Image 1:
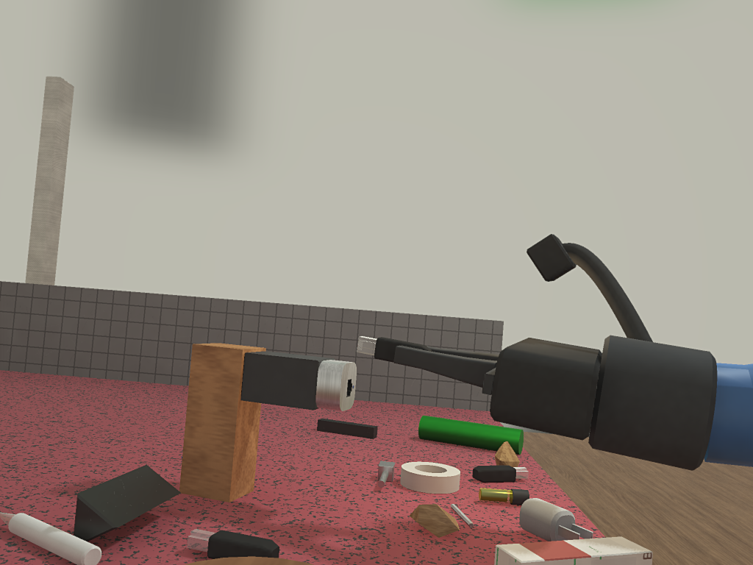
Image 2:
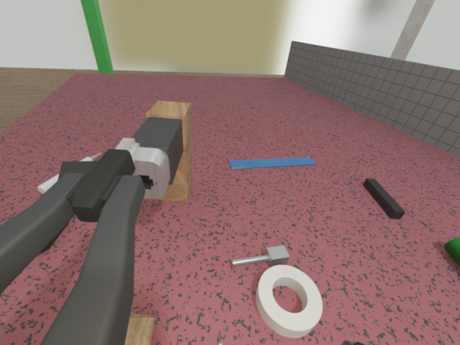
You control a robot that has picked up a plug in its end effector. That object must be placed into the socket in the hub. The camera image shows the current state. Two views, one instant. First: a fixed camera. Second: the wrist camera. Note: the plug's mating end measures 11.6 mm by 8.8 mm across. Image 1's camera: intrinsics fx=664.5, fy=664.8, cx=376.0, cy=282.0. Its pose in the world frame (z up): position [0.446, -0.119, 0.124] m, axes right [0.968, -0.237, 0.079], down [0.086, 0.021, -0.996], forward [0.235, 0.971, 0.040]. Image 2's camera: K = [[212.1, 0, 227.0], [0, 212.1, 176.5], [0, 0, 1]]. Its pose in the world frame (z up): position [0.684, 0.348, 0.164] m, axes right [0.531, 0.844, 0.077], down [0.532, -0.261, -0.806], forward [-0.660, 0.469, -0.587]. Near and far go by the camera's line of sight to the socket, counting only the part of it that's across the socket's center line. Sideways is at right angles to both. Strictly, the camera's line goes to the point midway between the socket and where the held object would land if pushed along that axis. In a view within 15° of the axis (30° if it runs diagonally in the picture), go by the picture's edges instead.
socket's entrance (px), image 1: (349, 387)
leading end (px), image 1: (359, 344)
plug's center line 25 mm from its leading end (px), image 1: (390, 350)
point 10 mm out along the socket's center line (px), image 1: (361, 389)
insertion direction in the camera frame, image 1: [-0.95, -0.06, 0.32]
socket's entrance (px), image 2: (144, 182)
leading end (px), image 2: (131, 145)
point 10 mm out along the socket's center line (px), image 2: (140, 190)
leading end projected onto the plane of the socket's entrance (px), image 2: (134, 141)
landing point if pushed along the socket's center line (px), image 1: (351, 343)

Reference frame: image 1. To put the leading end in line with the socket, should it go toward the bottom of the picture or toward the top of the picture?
down

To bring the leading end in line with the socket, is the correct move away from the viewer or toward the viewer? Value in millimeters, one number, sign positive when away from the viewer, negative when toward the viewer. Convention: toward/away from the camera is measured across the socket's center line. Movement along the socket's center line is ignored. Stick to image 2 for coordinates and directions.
27.1

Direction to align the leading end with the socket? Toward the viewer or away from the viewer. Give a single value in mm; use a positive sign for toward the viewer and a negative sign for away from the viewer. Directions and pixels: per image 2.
-27.1
